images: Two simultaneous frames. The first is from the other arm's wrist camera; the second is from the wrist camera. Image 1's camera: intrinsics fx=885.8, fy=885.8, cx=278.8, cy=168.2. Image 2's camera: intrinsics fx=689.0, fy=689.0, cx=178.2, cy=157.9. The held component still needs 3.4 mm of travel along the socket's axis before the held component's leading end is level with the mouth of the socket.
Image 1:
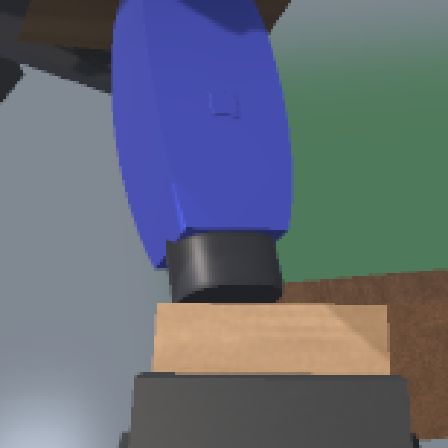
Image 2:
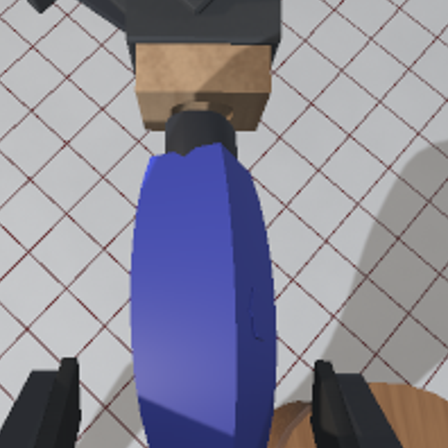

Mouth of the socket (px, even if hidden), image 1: (270,331)
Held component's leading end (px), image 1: (229,300)
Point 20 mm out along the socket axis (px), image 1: (272,169)
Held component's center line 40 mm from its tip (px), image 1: (180,17)
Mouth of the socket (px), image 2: (201,113)
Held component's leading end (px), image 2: (200,127)
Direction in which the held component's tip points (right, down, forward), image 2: [-0.01, -0.92, 0.39]
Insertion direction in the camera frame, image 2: [0.01, -0.98, 0.20]
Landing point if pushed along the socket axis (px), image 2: (200,105)
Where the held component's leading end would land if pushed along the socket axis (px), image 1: (229,330)
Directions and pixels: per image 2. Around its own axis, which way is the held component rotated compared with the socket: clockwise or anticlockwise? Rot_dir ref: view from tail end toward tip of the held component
Anticlockwise
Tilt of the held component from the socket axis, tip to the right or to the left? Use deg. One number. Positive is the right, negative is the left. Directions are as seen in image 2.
-2
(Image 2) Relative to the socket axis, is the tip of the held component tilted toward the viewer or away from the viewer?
Away
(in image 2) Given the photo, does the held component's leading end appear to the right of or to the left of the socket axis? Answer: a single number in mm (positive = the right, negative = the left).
-0.1
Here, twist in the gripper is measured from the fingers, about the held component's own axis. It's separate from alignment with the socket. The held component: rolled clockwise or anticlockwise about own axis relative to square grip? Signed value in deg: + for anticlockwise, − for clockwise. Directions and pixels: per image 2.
+24
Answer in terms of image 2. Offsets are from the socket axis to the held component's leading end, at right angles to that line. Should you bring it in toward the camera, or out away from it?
Out away from it
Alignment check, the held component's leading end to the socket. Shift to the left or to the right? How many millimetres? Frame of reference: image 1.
Right, 4.6 mm
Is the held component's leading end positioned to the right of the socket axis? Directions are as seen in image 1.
No
